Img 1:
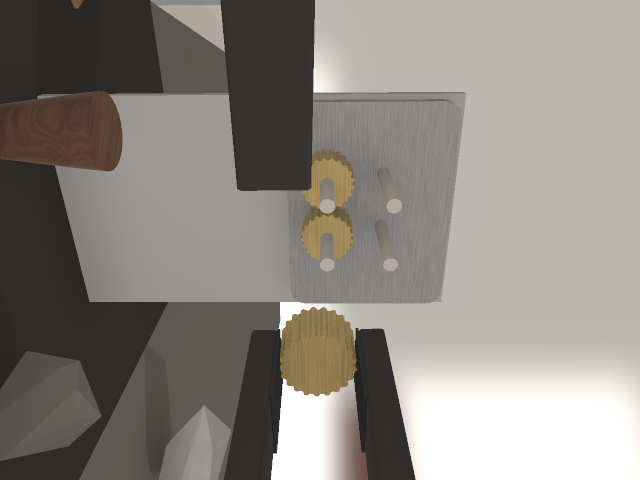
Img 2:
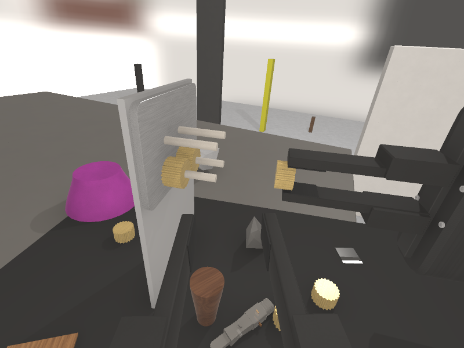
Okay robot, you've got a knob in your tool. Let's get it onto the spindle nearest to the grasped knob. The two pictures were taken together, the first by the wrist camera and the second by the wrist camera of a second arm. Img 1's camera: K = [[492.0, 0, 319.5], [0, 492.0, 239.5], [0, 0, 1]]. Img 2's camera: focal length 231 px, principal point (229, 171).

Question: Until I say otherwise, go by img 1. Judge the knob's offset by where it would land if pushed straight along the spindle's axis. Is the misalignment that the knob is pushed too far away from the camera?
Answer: Yes

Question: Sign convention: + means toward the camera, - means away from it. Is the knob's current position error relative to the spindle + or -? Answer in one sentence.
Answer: The error is -.

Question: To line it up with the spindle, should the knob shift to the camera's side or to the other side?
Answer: the camera's side

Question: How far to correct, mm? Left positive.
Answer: -4 mm

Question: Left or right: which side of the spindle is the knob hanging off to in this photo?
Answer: left
